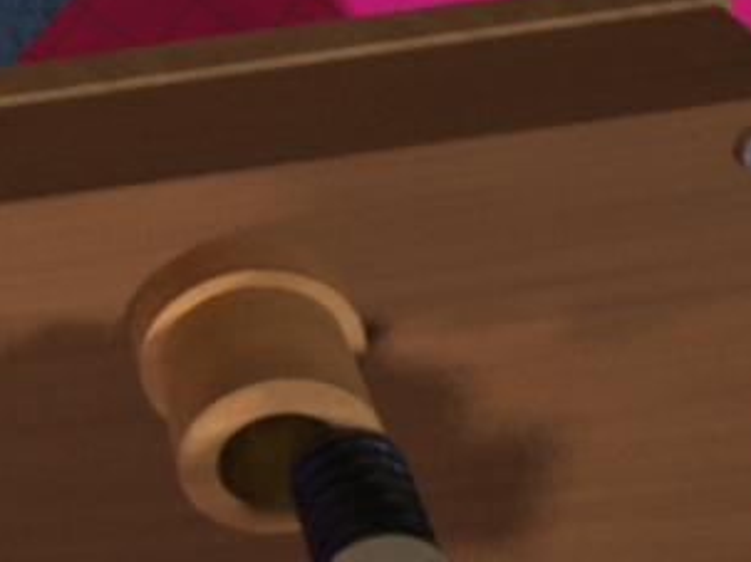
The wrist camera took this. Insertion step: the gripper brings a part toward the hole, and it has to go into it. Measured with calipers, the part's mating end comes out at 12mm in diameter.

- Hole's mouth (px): (282, 461)
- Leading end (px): (344, 468)
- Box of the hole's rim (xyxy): [216, 412, 348, 509]
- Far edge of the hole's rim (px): (297, 506)

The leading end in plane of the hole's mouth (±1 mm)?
Yes
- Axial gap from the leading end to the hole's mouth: 0.01 cm
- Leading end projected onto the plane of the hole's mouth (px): (344, 467)

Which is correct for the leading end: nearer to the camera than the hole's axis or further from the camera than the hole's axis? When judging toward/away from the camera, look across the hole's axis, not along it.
Further

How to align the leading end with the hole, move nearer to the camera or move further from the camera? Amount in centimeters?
0.29 cm nearer

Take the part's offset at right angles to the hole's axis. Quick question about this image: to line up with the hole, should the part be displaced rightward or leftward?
It should be displaced leftward.

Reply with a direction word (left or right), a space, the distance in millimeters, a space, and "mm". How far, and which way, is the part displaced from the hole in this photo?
right 5.7 mm
